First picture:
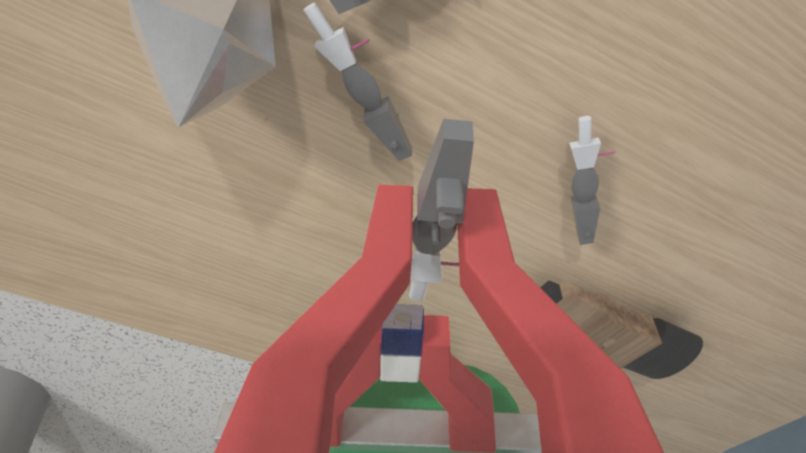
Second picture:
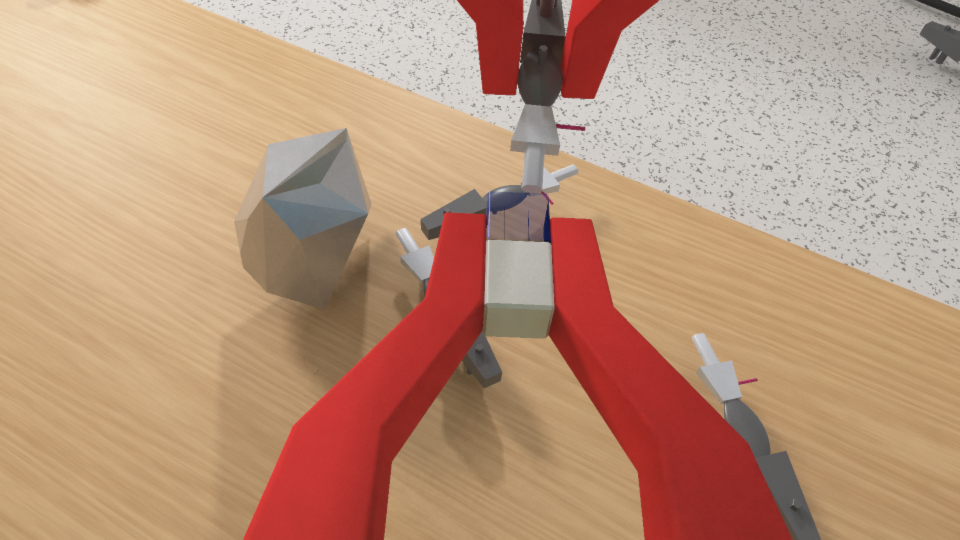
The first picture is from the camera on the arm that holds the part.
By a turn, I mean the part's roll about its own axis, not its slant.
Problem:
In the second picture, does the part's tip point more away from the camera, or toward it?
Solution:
Toward
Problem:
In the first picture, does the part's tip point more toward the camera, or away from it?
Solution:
Away
